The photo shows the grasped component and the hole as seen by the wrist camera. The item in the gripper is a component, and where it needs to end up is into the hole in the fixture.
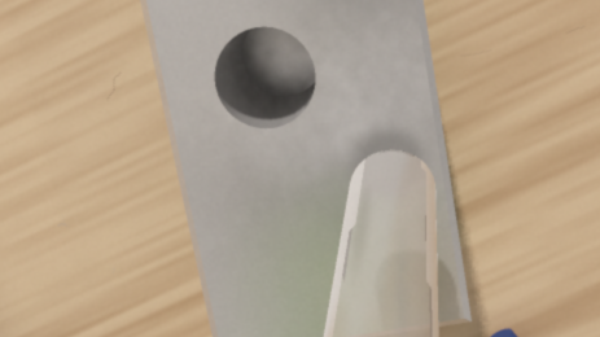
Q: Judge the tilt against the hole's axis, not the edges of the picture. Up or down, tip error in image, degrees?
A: Up 10°
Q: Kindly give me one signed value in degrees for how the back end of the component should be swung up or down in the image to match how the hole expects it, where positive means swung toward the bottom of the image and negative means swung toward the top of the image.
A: -10°
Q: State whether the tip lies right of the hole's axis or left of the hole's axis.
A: right
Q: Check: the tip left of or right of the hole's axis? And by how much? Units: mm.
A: 20.2 mm right
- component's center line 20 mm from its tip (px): (388,243)
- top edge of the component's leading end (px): (393,151)
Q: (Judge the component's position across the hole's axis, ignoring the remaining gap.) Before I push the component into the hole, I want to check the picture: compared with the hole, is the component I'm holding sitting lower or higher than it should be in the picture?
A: lower
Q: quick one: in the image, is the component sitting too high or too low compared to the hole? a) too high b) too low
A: b
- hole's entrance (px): (265,78)
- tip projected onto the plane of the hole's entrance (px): (390,174)
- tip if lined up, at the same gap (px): (258,86)
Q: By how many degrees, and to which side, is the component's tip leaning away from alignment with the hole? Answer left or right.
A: 3 degrees, right
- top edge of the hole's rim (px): (264,26)
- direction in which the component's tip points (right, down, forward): [0.07, -0.42, 0.90]
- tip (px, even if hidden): (392,187)
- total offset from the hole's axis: 25.5 mm
